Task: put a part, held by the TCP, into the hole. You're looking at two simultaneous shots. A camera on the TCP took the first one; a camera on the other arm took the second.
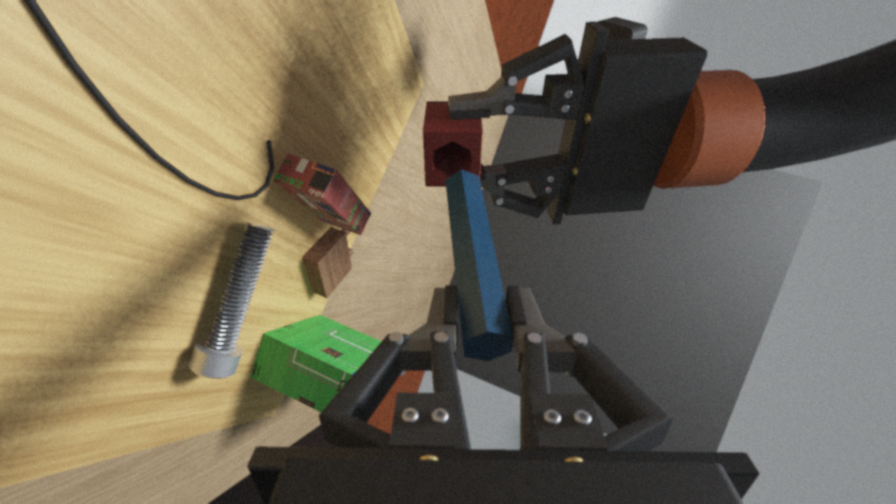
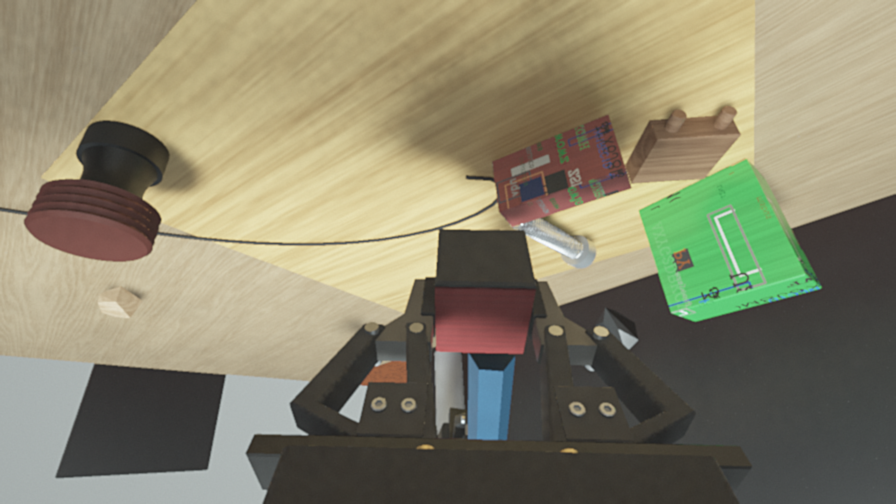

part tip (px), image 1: (462, 186)
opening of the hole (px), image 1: (452, 160)
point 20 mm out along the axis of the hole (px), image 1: (452, 181)
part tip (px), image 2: (491, 354)
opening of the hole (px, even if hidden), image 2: (478, 322)
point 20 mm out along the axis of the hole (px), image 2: (475, 350)
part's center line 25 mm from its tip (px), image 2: (489, 389)
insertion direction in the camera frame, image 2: [0.00, -0.77, -0.64]
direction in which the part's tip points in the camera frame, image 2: [-0.03, -0.82, -0.58]
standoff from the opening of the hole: 14.7 mm
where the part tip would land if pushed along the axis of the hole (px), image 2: (494, 333)
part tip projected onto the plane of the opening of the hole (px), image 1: (462, 171)
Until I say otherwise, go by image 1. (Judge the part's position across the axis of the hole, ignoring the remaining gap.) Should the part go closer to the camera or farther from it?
Closer
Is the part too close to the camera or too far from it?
Too far
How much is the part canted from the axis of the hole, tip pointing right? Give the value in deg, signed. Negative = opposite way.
-5
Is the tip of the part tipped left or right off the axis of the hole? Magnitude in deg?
5° left
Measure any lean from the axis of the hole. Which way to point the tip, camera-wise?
Away from the camera.
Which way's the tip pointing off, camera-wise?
Toward the camera.
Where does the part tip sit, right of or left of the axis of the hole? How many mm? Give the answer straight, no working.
5.6 mm right
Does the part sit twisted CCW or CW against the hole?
It sits twisted 5° CCW.
